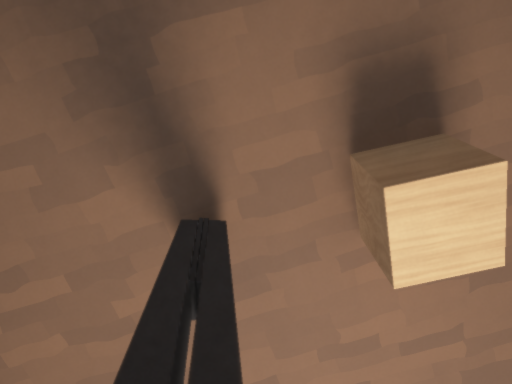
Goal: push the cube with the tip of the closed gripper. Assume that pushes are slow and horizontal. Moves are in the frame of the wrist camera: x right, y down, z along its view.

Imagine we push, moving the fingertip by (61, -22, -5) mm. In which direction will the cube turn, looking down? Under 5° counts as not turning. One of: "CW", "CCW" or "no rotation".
CW
